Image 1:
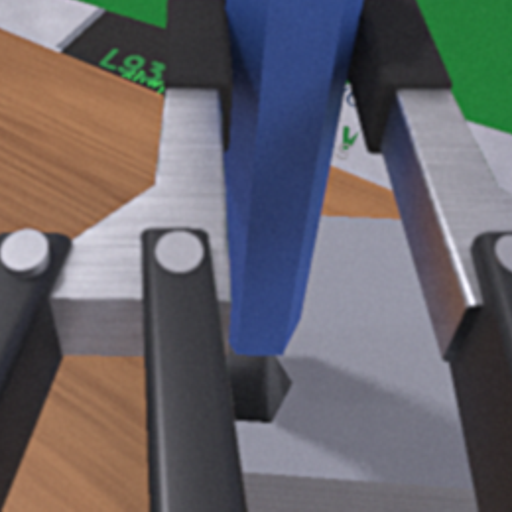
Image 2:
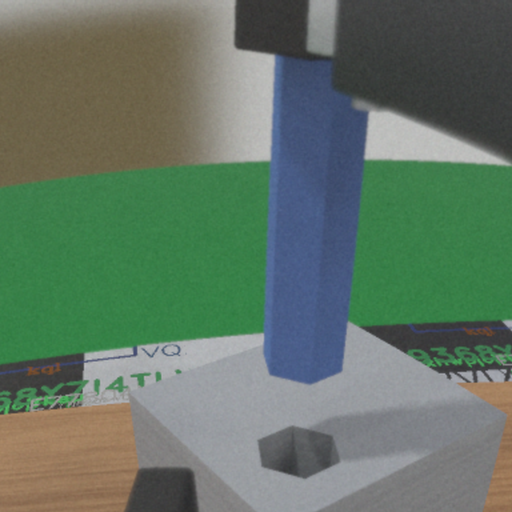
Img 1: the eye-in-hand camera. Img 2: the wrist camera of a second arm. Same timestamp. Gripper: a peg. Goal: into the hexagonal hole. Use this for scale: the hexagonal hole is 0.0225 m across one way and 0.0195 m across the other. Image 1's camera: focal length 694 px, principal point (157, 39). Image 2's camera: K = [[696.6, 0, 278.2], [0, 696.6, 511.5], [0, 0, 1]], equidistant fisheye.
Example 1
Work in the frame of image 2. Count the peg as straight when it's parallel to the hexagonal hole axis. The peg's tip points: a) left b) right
a
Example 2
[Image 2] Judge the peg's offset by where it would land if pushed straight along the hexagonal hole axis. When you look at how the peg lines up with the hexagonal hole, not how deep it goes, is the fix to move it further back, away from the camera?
No
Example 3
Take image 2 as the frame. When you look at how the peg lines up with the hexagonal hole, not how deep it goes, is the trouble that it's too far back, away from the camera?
Yes
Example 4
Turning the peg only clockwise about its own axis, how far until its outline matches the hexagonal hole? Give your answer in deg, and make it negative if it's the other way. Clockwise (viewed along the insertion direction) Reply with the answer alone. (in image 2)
3
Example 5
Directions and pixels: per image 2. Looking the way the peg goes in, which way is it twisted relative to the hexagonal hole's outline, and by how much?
Counterclockwise, 3°
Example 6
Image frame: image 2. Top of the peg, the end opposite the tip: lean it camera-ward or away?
Away
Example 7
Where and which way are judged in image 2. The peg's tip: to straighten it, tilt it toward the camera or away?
Toward, by 2°.
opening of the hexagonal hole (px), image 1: (245, 379)
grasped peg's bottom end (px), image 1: (256, 317)
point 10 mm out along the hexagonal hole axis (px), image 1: (247, 357)
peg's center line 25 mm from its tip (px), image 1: (264, 251)
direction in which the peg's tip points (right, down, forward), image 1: [0.03, 0.78, 0.63]
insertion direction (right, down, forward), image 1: [0.03, 0.80, 0.59]
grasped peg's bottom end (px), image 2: (302, 362)
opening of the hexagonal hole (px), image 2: (298, 450)
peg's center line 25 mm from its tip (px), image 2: (309, 263)
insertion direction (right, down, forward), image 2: [-0.01, 0.75, 0.67]
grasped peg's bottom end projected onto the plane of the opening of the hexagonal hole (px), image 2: (299, 446)
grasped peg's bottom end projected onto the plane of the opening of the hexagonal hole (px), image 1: (250, 374)
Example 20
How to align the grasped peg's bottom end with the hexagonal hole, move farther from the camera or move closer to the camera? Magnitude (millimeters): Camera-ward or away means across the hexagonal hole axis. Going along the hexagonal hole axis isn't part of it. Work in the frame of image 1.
1 mm closer
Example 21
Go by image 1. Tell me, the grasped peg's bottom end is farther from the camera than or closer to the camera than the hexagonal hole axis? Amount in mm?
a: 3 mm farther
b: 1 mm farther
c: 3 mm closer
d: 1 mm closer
b
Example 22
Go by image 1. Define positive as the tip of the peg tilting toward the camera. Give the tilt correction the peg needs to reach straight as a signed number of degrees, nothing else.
3
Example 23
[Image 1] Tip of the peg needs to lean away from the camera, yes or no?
No
